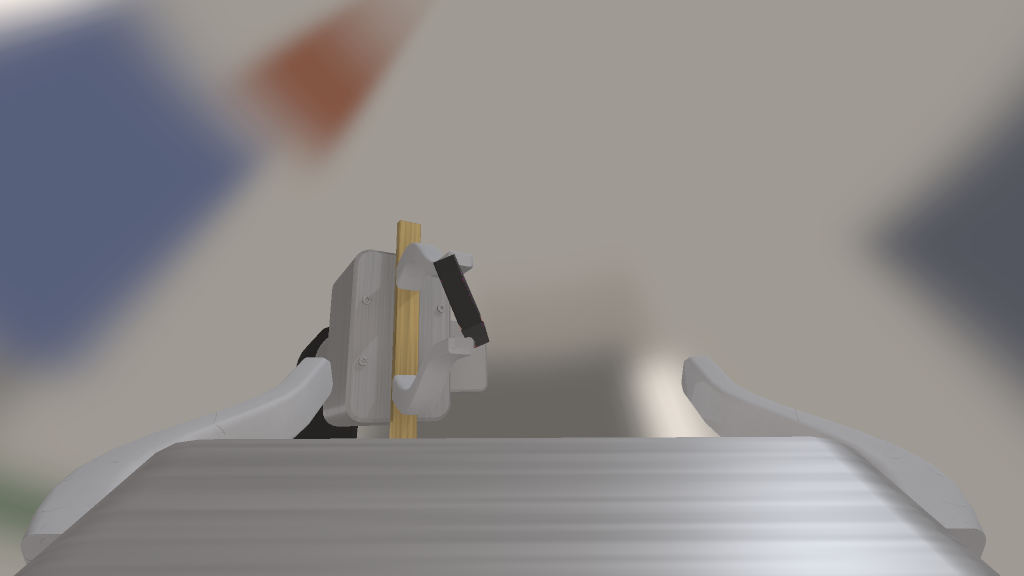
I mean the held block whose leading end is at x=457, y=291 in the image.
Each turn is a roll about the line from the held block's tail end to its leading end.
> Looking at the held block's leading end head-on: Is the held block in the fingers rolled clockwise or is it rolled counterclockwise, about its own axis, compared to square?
counterclockwise
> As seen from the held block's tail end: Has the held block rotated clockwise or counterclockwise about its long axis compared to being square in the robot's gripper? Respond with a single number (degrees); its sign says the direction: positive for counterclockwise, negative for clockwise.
-21
